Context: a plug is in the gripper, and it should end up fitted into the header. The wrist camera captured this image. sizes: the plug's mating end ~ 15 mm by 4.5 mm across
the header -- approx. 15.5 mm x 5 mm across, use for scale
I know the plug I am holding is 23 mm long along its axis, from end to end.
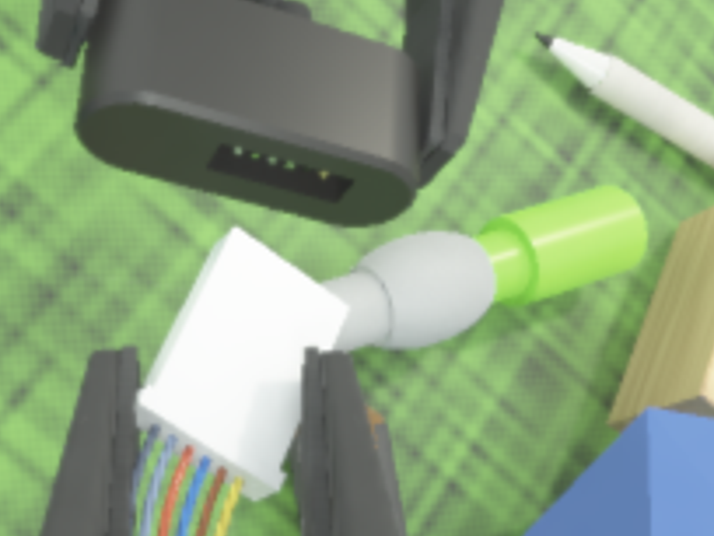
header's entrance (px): (280, 174)
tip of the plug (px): (282, 273)
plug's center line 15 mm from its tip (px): (229, 386)
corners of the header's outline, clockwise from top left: (220, 143), (356, 180), (336, 203), (204, 168)
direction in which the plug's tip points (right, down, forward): [0.38, -0.80, 0.46]
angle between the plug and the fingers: 24°
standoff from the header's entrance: 10 mm
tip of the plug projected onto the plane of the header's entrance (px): (287, 191)
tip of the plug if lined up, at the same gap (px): (275, 257)
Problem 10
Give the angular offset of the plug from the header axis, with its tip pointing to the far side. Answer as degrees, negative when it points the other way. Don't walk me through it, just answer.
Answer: 6
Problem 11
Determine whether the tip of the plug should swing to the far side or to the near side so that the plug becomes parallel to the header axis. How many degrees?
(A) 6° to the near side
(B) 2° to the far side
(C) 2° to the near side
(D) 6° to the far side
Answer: A
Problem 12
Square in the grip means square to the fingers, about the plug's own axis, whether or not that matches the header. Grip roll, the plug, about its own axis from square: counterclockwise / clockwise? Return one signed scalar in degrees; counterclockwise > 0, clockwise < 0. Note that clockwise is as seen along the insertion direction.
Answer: -29
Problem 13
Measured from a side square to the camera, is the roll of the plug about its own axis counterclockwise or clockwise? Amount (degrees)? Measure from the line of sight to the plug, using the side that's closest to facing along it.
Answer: 18° clockwise
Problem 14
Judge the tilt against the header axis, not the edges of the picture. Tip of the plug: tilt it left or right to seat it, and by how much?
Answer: Left by 18°
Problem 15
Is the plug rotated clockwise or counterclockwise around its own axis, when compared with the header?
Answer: clockwise
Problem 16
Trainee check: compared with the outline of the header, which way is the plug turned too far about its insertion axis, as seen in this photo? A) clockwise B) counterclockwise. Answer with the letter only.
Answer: A
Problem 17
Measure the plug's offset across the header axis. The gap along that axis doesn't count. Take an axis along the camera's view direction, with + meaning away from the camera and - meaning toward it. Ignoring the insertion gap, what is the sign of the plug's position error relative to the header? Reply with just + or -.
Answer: +
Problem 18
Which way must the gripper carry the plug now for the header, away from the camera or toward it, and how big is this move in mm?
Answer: Toward the camera, 3 mm.
